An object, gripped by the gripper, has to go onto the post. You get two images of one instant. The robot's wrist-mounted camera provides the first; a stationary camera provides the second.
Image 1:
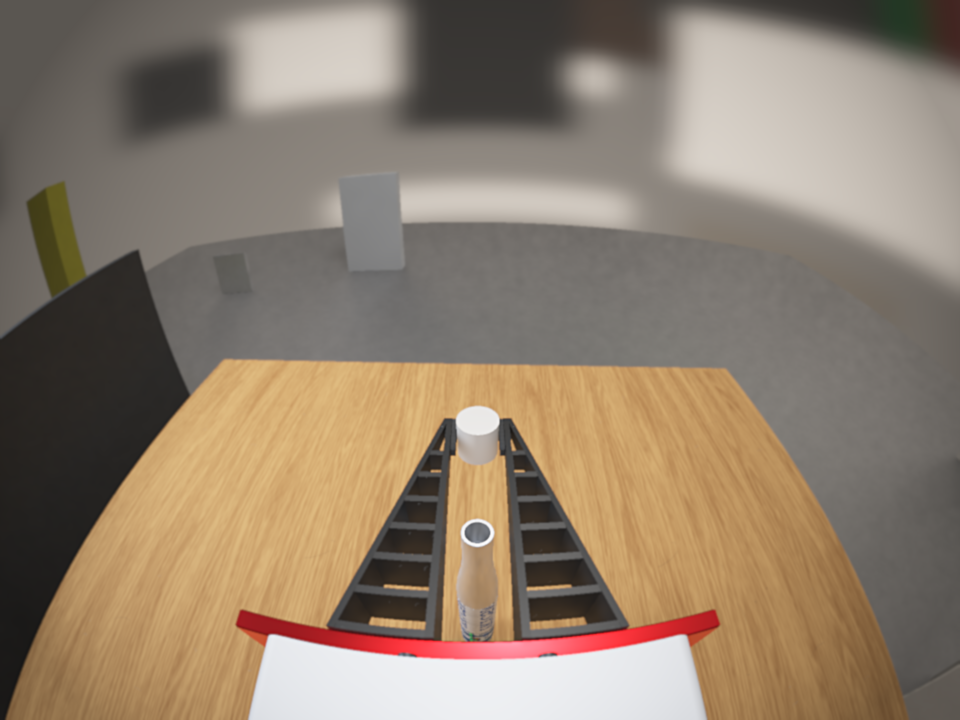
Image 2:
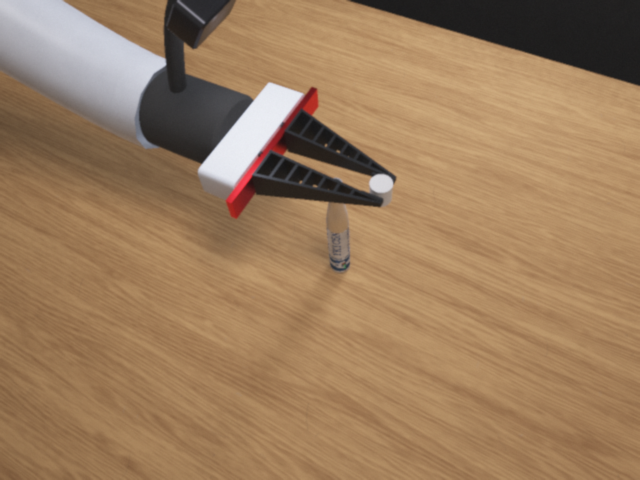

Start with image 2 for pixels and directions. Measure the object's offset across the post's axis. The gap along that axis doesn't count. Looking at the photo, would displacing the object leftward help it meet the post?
Yes
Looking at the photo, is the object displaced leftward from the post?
No
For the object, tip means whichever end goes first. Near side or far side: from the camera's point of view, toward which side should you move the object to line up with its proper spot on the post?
Far side
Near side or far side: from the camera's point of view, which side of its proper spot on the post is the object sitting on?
Near side
